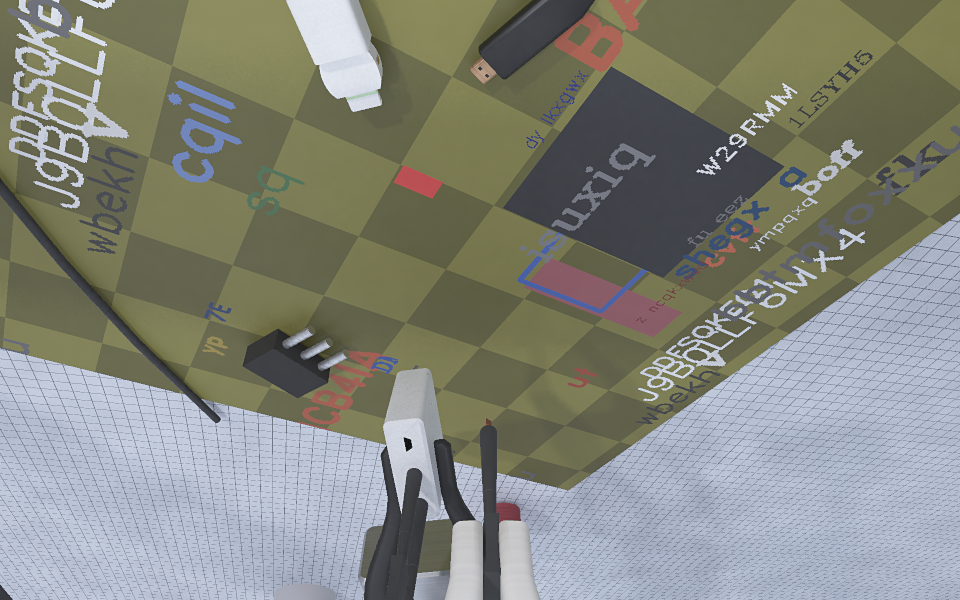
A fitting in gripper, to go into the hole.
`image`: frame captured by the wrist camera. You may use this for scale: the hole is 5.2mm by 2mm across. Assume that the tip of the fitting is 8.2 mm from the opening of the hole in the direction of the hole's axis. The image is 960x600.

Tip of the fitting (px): (488,424)
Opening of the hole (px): (408,444)
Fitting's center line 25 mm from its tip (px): (489,473)
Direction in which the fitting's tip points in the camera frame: [0.00, -0.35, 0.94]
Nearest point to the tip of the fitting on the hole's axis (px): (405,458)
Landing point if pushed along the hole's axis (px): (487,410)

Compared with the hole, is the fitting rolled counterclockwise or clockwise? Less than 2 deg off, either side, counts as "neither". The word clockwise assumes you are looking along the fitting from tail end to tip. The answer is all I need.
Clockwise

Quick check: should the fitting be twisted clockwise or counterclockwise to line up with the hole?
counterclockwise

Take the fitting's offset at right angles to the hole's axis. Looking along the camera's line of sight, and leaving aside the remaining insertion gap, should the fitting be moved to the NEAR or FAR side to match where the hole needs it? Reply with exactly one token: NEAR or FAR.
FAR

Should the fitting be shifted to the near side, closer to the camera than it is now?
No
